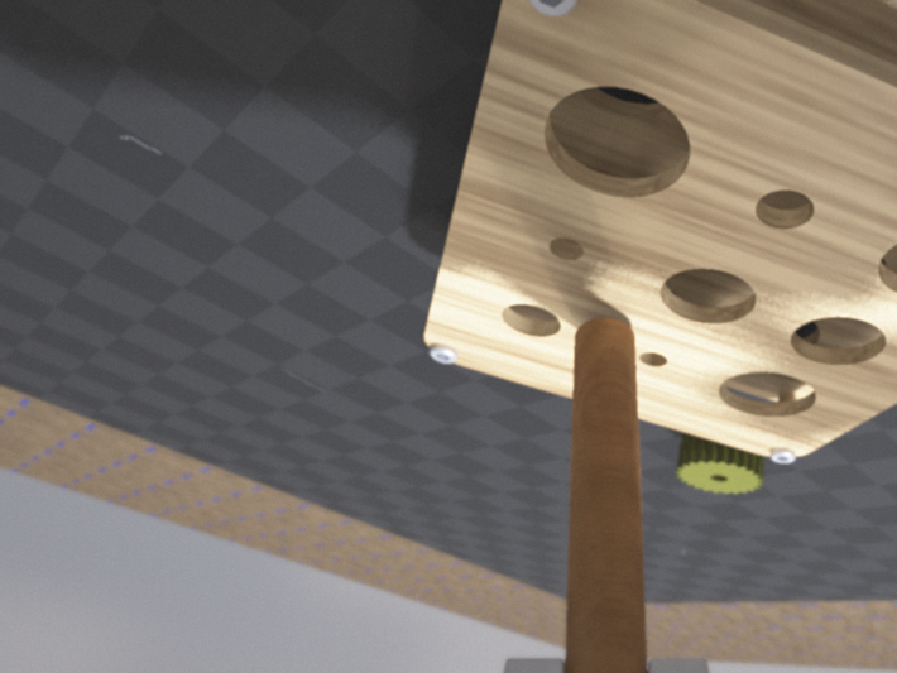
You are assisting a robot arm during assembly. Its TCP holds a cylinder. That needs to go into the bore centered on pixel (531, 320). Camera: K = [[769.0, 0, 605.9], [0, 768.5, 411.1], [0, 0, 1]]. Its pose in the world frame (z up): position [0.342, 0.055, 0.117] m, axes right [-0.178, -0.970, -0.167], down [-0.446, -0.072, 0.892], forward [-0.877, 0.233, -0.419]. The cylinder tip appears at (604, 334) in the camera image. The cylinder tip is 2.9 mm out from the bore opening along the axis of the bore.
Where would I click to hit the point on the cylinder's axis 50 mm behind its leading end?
(605, 548)

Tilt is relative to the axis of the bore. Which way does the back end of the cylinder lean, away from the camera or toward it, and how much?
Toward the camera, 14 degrees.

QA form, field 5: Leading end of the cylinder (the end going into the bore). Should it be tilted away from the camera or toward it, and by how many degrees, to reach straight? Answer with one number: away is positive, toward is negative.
-14°

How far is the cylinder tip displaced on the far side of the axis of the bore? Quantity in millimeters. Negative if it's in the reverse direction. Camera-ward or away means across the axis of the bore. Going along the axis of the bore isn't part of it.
-6.1

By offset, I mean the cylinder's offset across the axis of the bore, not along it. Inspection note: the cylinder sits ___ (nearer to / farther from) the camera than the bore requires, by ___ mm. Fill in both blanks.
Nearer to, 6.1 mm

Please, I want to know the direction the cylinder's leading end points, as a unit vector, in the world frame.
[-0.17, 0.20, -0.96]

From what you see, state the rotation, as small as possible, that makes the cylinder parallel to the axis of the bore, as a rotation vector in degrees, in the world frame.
[-12, -10, 0]

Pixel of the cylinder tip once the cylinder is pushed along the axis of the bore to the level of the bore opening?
(607, 323)

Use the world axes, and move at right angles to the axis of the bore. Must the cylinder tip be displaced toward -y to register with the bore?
No

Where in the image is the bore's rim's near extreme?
(533, 305)

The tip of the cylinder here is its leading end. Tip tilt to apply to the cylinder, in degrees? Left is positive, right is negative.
-8°

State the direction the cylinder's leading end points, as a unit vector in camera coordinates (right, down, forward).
[0.00, -0.80, 0.60]

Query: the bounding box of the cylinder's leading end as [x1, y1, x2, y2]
[579, 317, 629, 351]

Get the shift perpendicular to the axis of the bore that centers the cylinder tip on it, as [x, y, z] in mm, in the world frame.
[-0.4, 17.2, 0.0]
